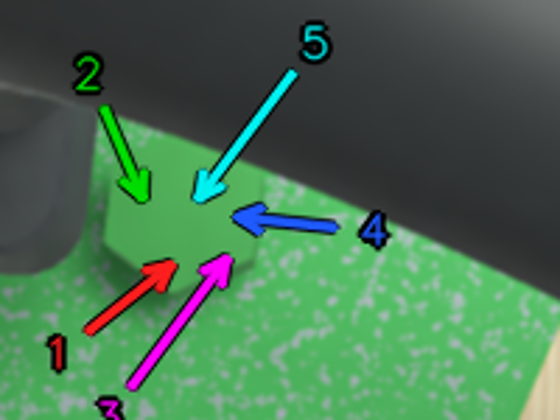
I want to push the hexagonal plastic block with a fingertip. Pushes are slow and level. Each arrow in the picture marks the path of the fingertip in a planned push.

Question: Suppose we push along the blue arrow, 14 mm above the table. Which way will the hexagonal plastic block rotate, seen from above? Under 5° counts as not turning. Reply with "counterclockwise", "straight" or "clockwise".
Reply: straight
